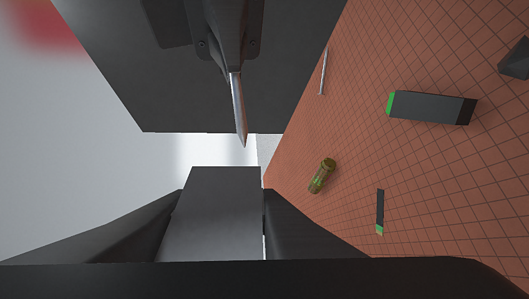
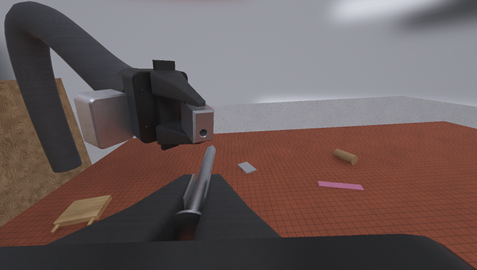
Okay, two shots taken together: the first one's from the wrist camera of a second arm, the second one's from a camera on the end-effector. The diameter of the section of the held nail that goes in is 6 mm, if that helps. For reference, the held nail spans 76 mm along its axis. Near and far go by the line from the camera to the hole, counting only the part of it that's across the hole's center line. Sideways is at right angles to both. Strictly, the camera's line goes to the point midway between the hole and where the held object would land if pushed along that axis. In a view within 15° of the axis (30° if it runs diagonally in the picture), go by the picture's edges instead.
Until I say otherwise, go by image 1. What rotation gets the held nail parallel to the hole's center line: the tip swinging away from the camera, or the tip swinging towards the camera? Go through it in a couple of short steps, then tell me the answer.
Tip at x=244, y=147
50 mm back along its center line: x=234, y=75
If it were straight, that would be at x=247, y=106
The difference has a component of 32.6 px towards the camera
At about 1.48 px/mm, that's 32.6 / 1.48 = 22.0 mm
Its back end leans asin(22.0 / 50) = 26° that way, so its tip points away from the camera
So: Towards

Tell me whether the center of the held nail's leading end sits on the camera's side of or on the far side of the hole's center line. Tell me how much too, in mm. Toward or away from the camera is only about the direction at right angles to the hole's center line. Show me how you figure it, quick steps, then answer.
Image 1: tip at x=244, y=147, hole at x=240, y=178
Image 2: tip at x=212, y=145, hole at x=203, y=133
Let g be the gap along the axis, d the offset away from image 1's camera, and s the offset to the right in image 1
s ≈ 0.7 mm
In image 1 it looks 15.5 mm out along the axis: 0.69 g - 0.72 d = 15.5
In image 2 it looks 10.6 mm out along the axis: 0.51 g + 0.46 d + 0.73 s = 10.6
Solving: g = 21.0 mm, d = -1.4 mm
So: Camera's side, 1.4 mm

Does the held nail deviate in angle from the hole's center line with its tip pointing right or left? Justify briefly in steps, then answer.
Tip at x=244, y=147
50 mm back along its center line: x=234, y=75
If it were straight, that would be at x=247, y=106
The difference has a component of 15.0 px left
At about 1.53 px/mm, that's 15.0 / 1.53 = 9.8 mm
Its back end leans asin(9.8 / 50) = 11° that way, so its tip points right
So: Right

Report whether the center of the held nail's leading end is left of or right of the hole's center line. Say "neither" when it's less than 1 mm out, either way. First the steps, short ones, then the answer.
Tip at x=244, y=147, hole at x=240, y=178
Gap along the axis ≈ 21.0 mm
Pushed straight in, it lands at x=242, y=176
Its miss has a component of 1.7 px right
Scale that way ≈ 2.41 px/mm
Offset = 1.7 / 2.41 = 0.7 mm
So: neither
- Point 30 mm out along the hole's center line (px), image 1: x=243, y=139
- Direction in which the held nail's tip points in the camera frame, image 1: [0.17, 0.88, -0.44]
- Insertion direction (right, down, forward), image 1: [0.03, 0.58, -0.81]
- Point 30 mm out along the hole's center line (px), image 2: x=219, y=150
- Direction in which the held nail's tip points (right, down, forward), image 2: [-0.05, -0.26, 0.96]
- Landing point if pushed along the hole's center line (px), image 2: x=202, y=134
